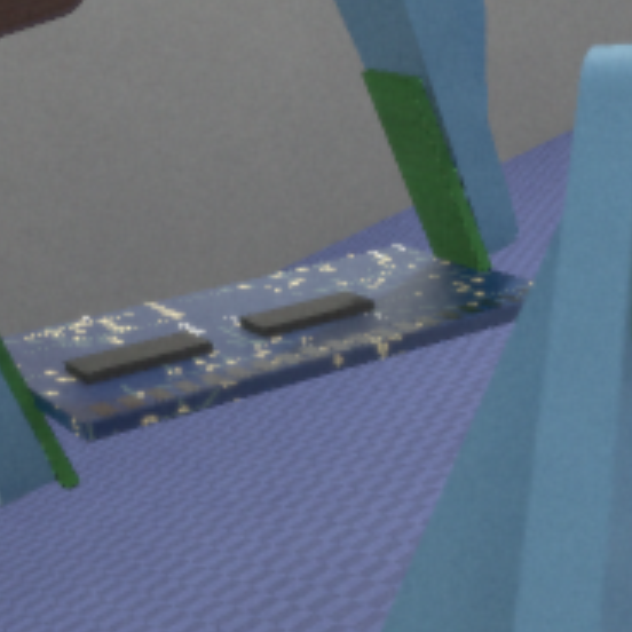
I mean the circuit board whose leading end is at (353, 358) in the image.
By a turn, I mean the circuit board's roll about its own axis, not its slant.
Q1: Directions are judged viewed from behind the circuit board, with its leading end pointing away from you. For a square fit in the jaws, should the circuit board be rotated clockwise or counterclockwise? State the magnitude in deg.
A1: clockwise, 13°
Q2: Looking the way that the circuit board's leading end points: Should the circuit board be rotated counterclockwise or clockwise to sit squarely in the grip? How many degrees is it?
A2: clockwise, 13°
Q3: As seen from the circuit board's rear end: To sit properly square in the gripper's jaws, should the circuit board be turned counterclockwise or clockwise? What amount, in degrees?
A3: clockwise, 13°
